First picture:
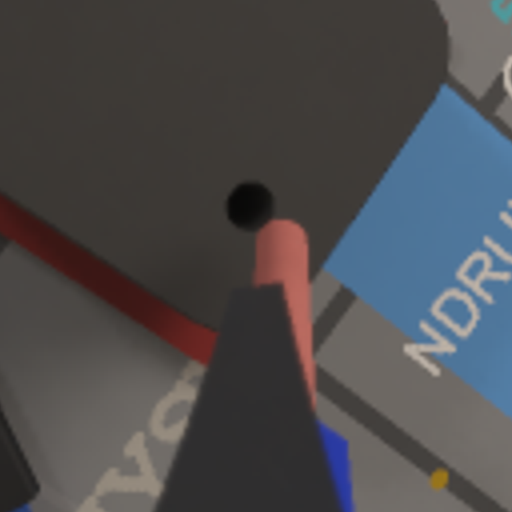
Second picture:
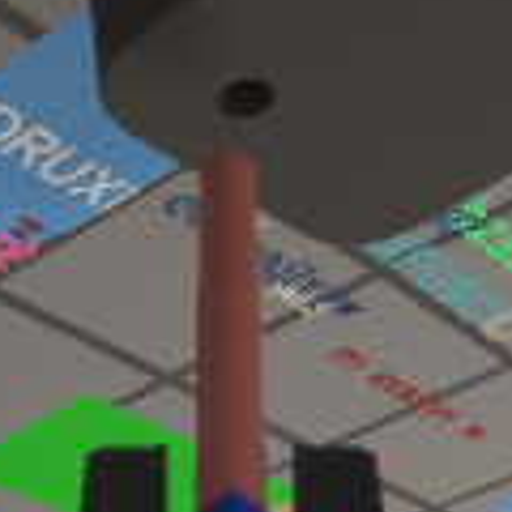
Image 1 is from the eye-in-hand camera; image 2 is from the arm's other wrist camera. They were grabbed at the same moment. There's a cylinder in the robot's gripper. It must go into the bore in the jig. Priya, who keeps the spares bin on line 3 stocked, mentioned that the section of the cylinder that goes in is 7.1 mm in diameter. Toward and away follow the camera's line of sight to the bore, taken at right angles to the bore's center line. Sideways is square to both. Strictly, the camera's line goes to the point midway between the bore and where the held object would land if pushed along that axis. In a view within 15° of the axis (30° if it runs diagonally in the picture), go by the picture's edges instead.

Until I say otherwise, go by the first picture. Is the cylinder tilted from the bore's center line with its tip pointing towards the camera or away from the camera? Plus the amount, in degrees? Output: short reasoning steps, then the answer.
Tip at (281, 242)
10 mm back along its center line: (281, 266)
If it were straight, that would be at (304, 253)
The difference has a component of 13.8 px towards the camera
At about 6.97 px/mm, that's 13.8 / 6.97 = 2.0 mm
Its back end leans asin(2.0 / 10) = 12° that way, so its tip points away from the camera
=> away, 12°

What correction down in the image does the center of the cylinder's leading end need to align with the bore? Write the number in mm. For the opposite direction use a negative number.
-2.8

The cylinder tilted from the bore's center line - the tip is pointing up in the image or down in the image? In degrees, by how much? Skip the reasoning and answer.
up, 17°

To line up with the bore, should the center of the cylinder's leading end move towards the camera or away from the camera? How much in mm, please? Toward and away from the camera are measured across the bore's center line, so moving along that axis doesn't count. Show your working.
The first picture: tip at (281, 242), bore at (250, 206)
The second picture: tip at (227, 174), bore at (246, 99)
Let g be the gap along the axis, d the offset away from the first picture's camera, and s the offset downward in the first picture
s ≈ 2.8 mm
In the first picture it looks 6.0 mm out along the axis: 0.32 g + 0.95 d - 0.02 s = 6.0
In the second picture it looks 8.7 mm out along the axis: 0.77 g + 0.45 d - 0.45 s = 8.7
Solving: g = 11.5 mm, d = 2.5 mm
=> towards, 2.5 mm
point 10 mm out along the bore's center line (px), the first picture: (271, 215)
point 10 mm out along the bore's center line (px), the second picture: (256, 161)
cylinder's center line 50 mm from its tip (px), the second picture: (230, 450)
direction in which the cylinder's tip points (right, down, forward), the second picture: [0.00, -0.68, 0.73]
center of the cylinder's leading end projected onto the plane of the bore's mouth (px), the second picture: (216, 103)
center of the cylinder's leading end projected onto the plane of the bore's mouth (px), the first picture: (257, 230)
